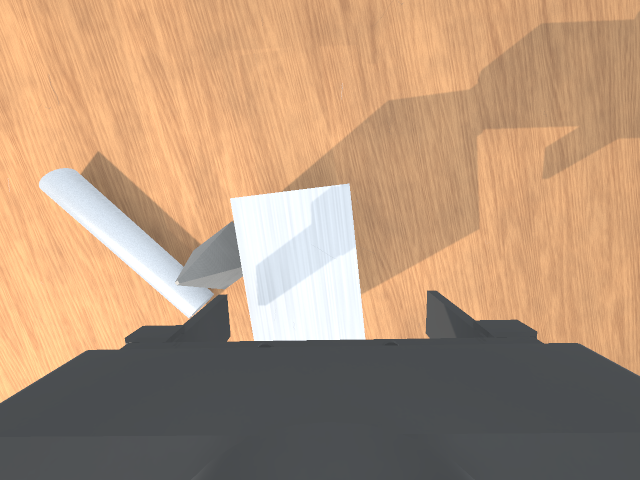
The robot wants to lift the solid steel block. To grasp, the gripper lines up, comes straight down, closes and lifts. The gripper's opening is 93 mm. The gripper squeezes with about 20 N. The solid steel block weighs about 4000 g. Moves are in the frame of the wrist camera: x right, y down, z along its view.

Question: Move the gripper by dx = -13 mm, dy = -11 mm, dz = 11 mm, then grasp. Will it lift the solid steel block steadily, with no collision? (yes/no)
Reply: no
